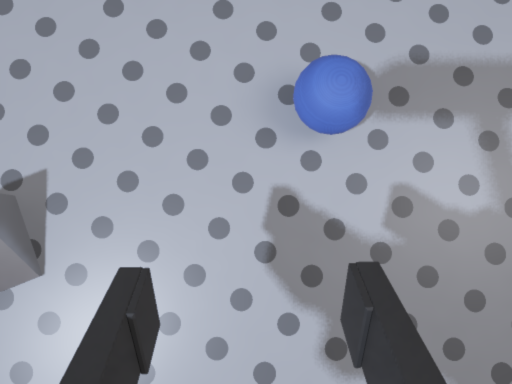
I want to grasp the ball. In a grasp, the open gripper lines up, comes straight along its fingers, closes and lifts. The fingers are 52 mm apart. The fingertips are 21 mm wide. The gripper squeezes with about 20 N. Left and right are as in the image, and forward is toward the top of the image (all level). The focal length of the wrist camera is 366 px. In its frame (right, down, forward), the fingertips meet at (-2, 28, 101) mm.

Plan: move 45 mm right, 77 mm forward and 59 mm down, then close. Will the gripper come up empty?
Yes

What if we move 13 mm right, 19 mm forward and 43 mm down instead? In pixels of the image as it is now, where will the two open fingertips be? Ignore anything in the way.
(218, 227) and (348, 224)

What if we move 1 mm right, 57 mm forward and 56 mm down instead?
(194, 141) and (311, 139)
